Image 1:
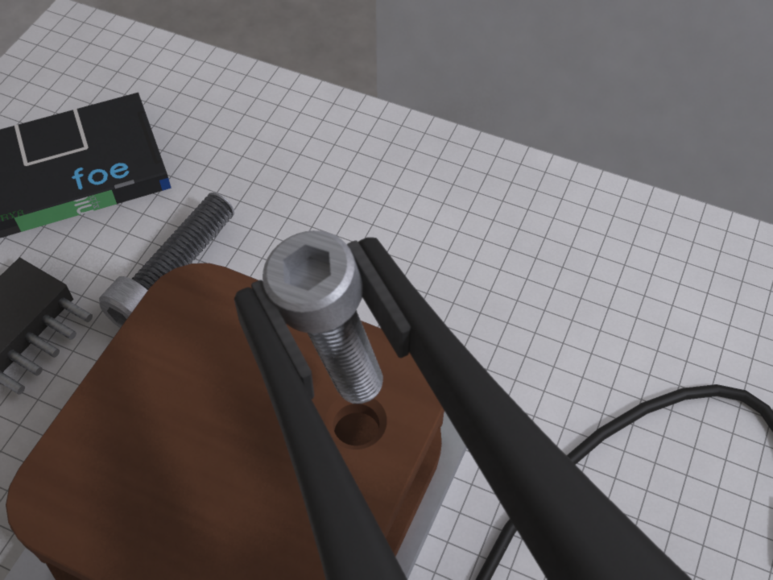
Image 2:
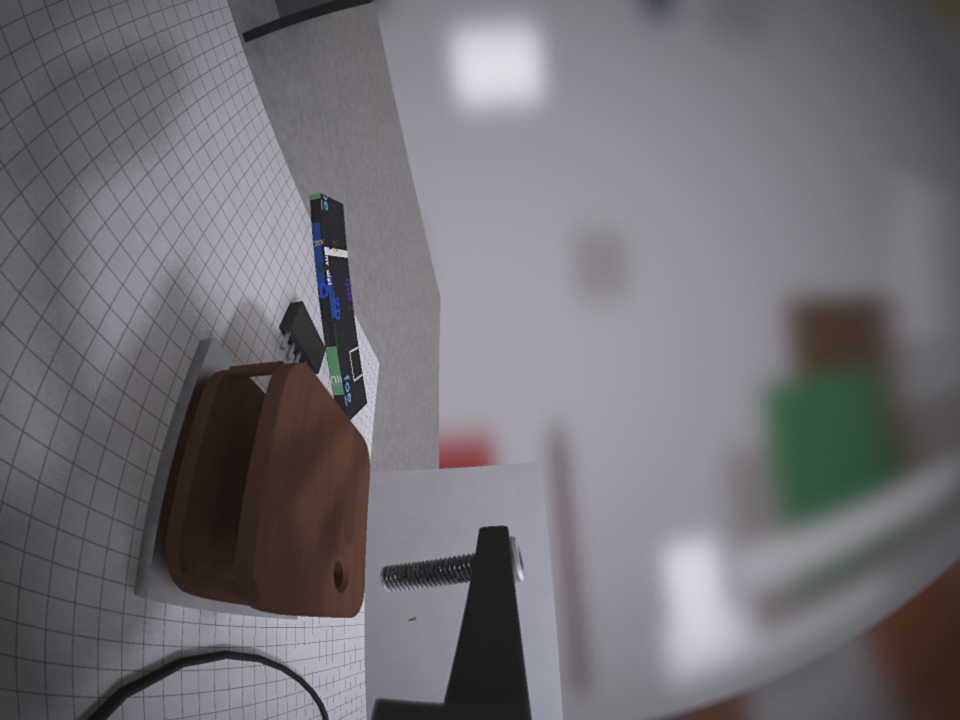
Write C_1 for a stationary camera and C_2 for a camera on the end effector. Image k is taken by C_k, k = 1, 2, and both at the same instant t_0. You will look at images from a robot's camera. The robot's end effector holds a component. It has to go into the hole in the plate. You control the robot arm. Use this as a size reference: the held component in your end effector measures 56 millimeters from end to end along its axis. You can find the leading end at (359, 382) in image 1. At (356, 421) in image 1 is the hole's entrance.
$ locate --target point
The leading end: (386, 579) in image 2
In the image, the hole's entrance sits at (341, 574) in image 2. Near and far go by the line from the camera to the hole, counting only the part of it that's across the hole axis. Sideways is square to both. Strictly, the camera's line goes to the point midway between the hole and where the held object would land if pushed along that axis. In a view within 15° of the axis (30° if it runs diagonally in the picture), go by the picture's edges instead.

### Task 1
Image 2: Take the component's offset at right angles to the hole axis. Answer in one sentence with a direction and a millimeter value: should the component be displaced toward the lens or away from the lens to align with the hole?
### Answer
It should be displaced 1.2 mm toward the lens.

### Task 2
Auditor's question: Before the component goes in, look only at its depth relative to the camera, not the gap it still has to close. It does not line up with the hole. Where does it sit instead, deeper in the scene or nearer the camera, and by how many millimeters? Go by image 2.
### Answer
Deeper in the scene, 1.2 mm

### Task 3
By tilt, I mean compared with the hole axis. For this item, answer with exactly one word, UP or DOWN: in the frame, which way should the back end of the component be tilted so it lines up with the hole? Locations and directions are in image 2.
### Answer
DOWN

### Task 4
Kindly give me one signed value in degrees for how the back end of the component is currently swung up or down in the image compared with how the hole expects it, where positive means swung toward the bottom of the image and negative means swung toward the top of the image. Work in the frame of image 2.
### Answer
-7°

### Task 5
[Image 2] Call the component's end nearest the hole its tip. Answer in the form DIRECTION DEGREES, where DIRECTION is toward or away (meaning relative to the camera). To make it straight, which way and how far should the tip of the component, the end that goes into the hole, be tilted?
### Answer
toward 7

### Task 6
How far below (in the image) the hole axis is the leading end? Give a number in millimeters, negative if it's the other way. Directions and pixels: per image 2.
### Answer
+1.1

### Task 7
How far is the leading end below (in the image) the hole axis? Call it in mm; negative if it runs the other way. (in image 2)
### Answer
+1.1
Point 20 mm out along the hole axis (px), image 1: (353, 384)
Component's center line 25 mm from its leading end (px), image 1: (339, 337)
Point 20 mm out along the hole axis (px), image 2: (386, 576)
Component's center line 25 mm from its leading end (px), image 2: (443, 572)
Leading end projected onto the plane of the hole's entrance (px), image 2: (342, 576)
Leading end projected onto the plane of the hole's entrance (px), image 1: (361, 418)
